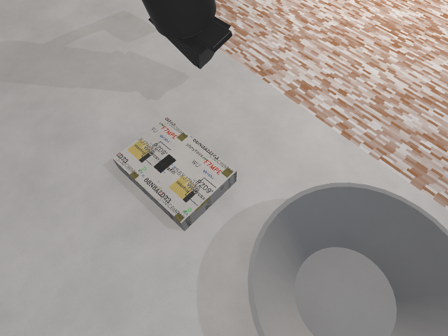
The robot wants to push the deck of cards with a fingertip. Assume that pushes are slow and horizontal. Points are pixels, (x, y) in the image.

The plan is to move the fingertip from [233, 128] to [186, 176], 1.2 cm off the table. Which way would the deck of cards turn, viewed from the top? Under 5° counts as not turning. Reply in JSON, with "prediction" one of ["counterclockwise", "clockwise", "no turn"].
{"prediction": "clockwise"}
